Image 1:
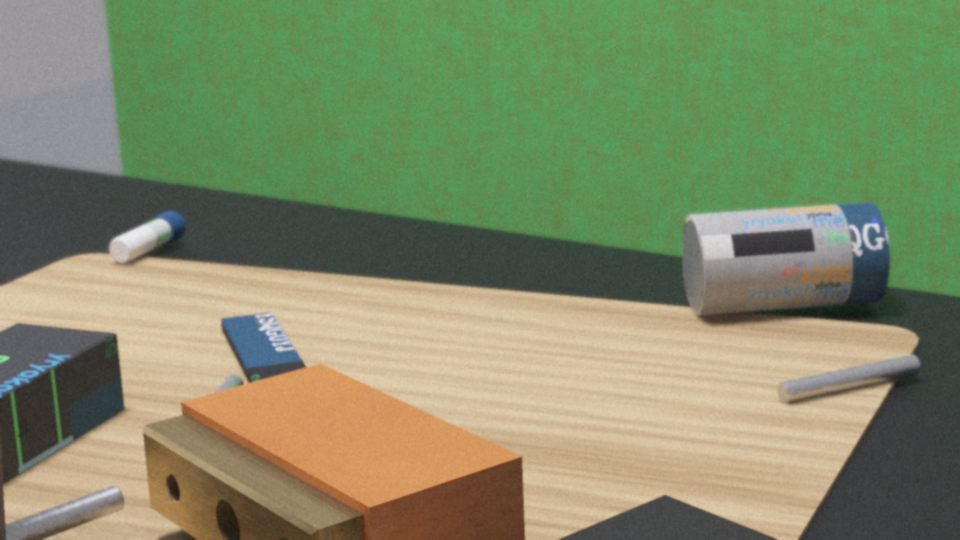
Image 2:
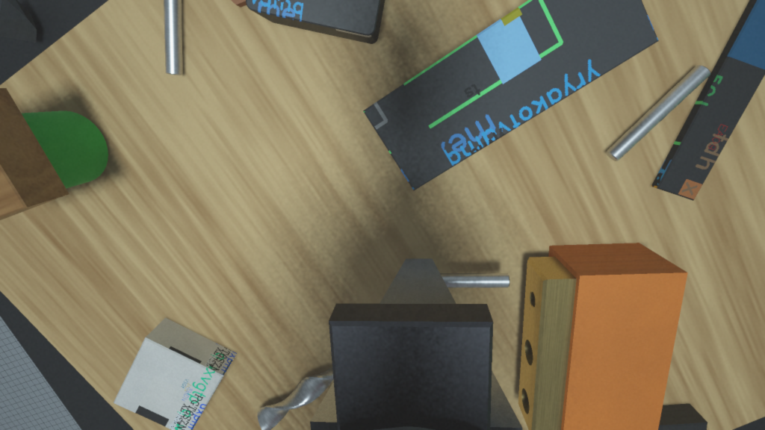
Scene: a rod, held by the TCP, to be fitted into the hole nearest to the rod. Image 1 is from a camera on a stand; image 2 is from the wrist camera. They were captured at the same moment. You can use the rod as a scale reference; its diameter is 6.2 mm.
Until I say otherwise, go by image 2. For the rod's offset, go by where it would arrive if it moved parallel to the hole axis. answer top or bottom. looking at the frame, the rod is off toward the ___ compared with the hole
top
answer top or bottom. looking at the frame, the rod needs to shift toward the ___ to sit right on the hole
bottom
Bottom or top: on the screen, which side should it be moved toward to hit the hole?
bottom
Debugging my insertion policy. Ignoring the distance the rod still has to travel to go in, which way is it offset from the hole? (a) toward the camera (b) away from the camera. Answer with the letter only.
a
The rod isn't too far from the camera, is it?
No, it isn't.
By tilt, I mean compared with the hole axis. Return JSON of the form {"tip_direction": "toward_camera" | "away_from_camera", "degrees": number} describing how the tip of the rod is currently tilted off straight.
{"tip_direction": "toward_camera", "degrees": 3}
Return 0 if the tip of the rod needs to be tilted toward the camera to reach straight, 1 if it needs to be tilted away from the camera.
1
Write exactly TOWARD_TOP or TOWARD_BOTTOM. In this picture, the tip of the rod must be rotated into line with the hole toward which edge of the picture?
TOWARD_TOP
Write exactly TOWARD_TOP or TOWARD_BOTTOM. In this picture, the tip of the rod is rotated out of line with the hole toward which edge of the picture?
TOWARD_BOTTOM
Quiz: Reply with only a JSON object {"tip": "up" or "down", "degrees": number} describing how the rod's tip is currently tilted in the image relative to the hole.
{"tip": "down", "degrees": 2}
